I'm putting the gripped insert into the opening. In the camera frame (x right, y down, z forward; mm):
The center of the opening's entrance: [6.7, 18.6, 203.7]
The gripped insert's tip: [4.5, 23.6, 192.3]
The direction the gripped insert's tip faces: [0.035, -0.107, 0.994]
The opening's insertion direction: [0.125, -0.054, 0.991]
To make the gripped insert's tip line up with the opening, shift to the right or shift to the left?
right

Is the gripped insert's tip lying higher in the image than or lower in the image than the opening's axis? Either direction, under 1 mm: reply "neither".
lower

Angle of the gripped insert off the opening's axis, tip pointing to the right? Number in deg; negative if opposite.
-5

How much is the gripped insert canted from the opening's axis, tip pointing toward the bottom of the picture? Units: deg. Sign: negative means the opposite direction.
-3
